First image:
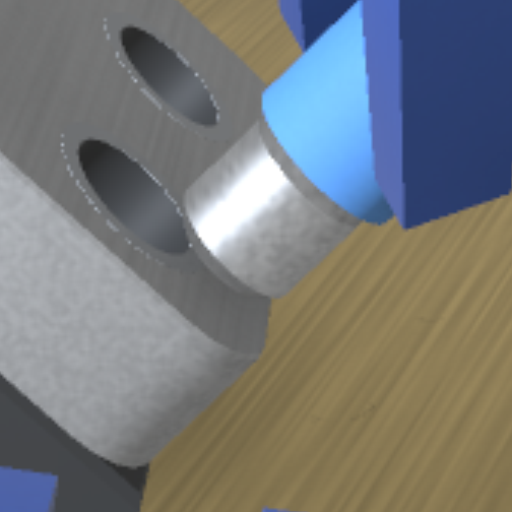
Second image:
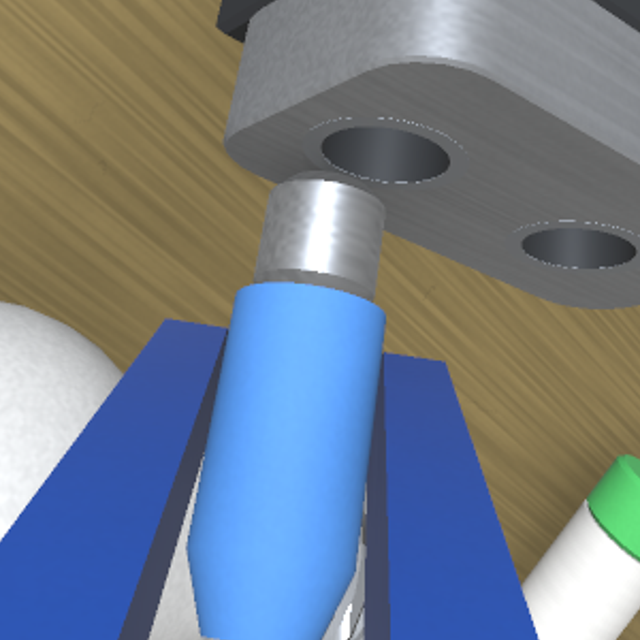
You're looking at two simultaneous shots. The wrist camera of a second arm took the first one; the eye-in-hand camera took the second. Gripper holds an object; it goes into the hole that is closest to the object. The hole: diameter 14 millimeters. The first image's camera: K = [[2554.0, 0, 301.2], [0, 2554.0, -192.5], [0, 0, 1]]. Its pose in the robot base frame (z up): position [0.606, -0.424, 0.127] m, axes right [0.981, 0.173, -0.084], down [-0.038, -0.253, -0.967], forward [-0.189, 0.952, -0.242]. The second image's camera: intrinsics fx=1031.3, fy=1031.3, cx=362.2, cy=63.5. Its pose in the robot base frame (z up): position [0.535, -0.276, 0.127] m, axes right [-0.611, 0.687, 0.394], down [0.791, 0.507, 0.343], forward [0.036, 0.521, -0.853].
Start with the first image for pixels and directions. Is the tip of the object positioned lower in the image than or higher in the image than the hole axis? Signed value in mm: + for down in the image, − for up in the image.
9.6
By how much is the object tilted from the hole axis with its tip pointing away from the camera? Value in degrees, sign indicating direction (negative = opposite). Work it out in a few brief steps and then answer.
If it were straight, the object would be seen about 69° from end-on
It's seen about 69° from end-on
Its back end leans 69 - 69 = 0°
So: 0
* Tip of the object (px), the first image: [221, 256]
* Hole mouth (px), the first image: [134, 196]
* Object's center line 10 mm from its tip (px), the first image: [296, 185]
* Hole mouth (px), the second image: [385, 155]
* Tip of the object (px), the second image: [329, 187]
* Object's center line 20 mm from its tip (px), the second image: [301, 364]
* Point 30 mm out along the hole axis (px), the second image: [346, 446]
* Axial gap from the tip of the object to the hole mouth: 1.2 mm
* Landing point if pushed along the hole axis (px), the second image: [331, 178]
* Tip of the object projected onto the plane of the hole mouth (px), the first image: [212, 264]
